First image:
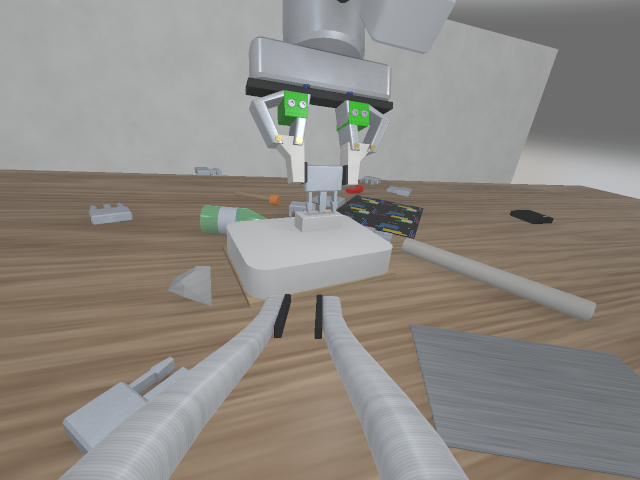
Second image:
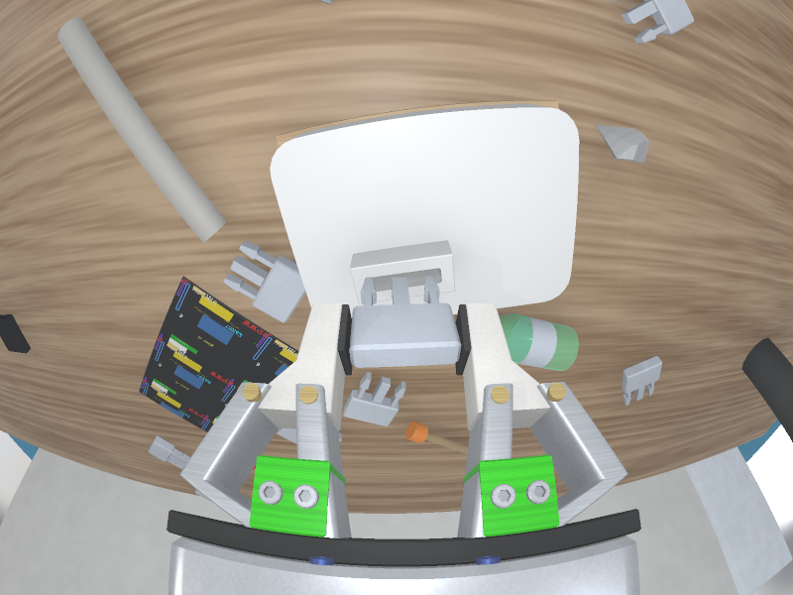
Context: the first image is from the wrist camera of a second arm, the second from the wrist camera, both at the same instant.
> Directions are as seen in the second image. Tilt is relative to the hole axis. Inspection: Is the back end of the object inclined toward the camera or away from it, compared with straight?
The back end is inclined 2° away from the camera.
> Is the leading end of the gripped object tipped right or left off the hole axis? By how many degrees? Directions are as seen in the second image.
2° left
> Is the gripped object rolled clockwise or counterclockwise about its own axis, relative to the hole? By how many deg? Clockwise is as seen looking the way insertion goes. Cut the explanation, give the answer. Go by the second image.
8° clockwise
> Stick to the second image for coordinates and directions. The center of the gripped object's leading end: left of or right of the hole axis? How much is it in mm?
2 mm left
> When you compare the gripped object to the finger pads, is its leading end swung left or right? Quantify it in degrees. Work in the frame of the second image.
3° left
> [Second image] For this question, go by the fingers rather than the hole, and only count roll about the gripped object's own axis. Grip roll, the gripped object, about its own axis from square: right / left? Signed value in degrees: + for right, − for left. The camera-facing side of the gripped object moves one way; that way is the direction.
0
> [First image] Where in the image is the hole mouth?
[319, 213]
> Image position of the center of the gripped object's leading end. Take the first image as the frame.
[321, 211]
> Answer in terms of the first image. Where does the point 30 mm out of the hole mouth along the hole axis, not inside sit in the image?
[322, 176]
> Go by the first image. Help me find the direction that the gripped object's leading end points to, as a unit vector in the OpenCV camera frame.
[-0.06, 0.92, 0.38]
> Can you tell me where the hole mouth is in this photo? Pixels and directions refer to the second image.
[403, 280]
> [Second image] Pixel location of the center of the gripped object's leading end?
[399, 283]
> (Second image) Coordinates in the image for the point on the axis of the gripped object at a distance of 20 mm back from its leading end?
[402, 318]
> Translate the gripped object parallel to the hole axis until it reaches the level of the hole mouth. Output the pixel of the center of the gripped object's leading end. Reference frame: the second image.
[399, 281]
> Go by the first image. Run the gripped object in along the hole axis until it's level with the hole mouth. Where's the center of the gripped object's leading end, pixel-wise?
[321, 213]
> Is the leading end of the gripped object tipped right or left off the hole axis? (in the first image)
Right
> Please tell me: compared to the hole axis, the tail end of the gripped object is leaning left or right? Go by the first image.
Left
